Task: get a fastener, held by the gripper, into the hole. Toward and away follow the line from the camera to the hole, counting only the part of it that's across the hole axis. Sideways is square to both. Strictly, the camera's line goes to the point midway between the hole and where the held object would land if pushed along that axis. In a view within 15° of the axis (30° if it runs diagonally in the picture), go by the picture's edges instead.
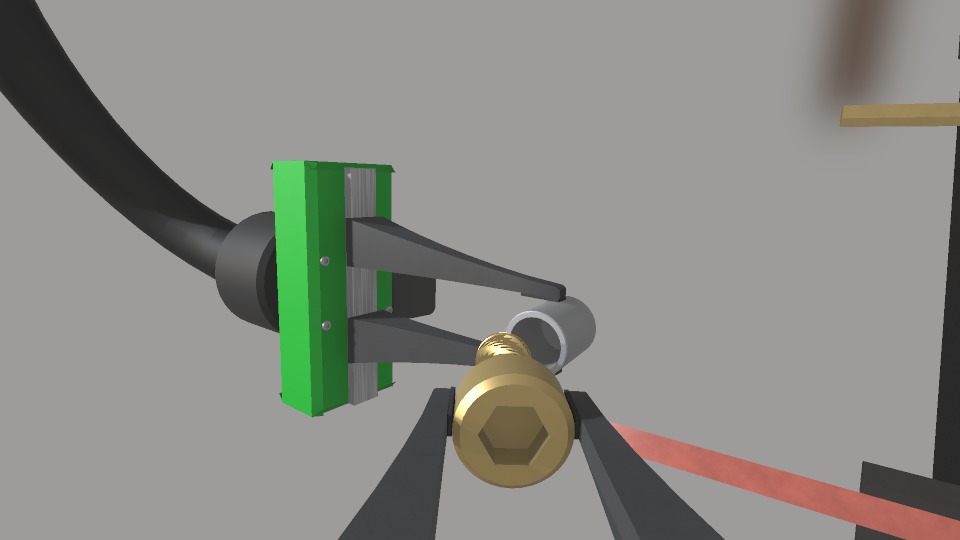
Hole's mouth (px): (534, 344)
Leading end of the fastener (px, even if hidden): (503, 357)
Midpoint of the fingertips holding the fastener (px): (509, 397)
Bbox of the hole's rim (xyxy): [509, 317, 560, 371]
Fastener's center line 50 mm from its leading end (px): (512, 422)
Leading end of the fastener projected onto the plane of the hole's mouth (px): (516, 350)
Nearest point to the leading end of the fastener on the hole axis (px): (521, 352)
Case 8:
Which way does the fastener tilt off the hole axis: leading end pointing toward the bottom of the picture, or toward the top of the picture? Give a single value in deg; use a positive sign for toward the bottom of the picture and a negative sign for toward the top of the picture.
-18.4
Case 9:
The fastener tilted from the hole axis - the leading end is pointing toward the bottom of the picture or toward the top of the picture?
Up
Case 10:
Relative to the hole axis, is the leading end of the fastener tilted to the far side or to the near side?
Far side
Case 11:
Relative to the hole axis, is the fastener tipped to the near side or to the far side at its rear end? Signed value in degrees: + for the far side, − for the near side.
-25.6
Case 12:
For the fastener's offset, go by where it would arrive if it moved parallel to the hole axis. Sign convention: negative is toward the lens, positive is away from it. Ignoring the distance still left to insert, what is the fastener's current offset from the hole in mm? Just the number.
8.0
